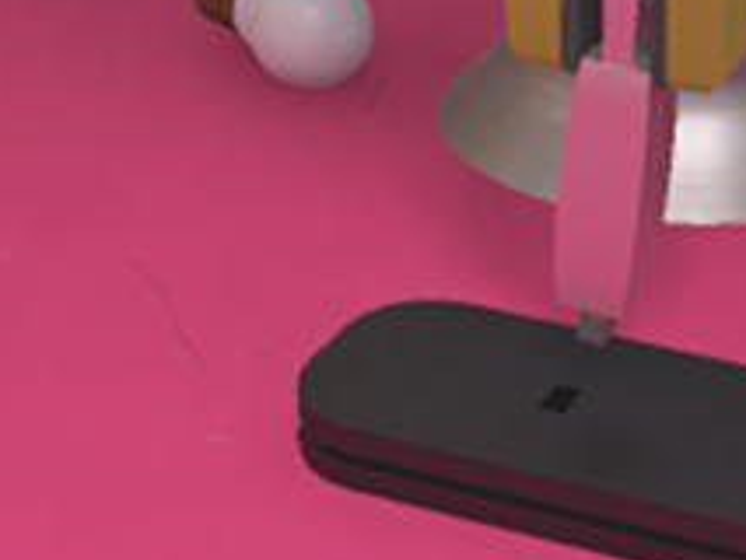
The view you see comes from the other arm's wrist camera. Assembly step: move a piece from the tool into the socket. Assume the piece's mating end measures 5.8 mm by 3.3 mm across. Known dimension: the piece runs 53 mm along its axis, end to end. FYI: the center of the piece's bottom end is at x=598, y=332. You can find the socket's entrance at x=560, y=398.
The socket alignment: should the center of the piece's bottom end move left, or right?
left

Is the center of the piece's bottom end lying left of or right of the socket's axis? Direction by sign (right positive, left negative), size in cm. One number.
0.44

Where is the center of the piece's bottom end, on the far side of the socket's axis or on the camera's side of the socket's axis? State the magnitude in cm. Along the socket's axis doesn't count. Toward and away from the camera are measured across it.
far side, 0.07 cm

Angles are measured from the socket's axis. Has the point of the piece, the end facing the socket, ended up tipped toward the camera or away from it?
Away from it

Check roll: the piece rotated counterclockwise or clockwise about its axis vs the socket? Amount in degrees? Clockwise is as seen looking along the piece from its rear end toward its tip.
Can't tell exactly from this view: somewhere between 23° clockwise and 9° counterclockwise. A closer look or another angle would help.

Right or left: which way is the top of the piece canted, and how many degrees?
Right, 4 degrees

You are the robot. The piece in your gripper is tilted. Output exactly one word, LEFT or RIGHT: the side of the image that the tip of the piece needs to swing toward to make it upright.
RIGHT

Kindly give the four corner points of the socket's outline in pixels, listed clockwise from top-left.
x=556, y=383, x=583, y=390, x=563, y=414, x=536, y=407

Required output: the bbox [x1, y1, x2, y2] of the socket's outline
[536, 383, 583, 414]

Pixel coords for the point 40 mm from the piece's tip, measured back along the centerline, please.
x=634, y=18

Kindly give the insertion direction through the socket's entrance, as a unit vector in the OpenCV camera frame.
[-0.04, 0.87, 0.50]

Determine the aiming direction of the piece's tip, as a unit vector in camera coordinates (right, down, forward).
[-0.11, 0.84, 0.53]

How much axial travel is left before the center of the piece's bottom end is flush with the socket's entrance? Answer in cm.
0.89 cm

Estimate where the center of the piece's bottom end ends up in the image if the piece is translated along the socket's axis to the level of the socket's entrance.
x=596, y=396

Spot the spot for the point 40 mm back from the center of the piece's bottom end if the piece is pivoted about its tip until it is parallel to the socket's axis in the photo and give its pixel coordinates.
x=607, y=11

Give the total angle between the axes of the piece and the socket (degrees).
5°
